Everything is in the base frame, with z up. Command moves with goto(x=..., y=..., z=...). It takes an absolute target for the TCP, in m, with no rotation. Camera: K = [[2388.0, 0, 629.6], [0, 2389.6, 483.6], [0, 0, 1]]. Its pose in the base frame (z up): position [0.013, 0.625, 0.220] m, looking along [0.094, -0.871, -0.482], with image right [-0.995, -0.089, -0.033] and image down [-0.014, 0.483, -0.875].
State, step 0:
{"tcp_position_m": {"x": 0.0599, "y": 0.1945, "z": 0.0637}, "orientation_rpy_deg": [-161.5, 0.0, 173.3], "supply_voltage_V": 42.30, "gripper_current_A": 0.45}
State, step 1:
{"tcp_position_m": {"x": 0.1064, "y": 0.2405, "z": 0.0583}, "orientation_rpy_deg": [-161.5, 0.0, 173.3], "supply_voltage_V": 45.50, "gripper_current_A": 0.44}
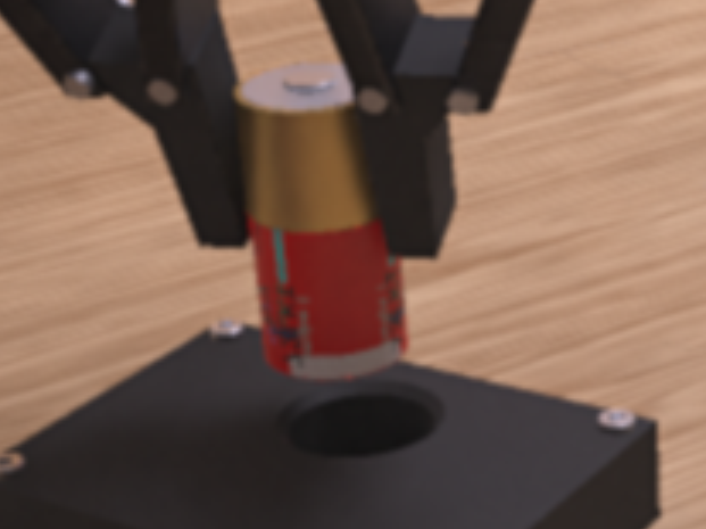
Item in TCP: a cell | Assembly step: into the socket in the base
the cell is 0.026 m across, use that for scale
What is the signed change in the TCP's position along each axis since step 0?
{"x": 0.0465, "y": 0.0460, "z": -0.0054}

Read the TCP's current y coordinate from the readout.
0.2405 m

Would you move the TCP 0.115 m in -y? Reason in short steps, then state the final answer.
Now at {"x": 0.1064, "y": 0.2405, "z": 0.0583}
Move by {"x": 0.0000, "y": -0.1150, "z": 0.0000}
x: 0.1064 + 0.0000 = 0.1064
y: 0.2405 - 0.1150 = 0.1255
z: 0.0583 + 0.0000 = 0.0583
Answer: goto(x=0.1064, y=0.1255, z=0.0583)
